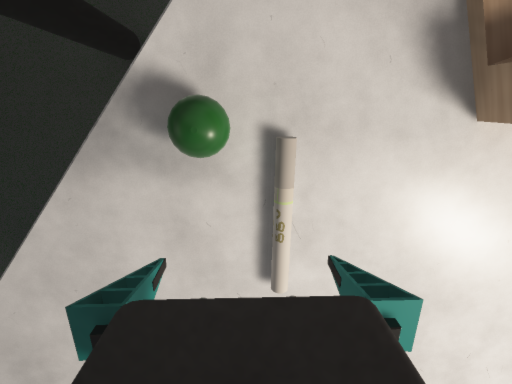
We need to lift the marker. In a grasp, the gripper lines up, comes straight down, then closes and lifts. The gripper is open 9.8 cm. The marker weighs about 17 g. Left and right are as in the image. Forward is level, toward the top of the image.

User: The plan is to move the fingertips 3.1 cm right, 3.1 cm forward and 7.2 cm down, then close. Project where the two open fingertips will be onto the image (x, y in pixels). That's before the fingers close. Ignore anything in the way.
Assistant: (225, 179) and (342, 178)

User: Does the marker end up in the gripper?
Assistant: Yes.
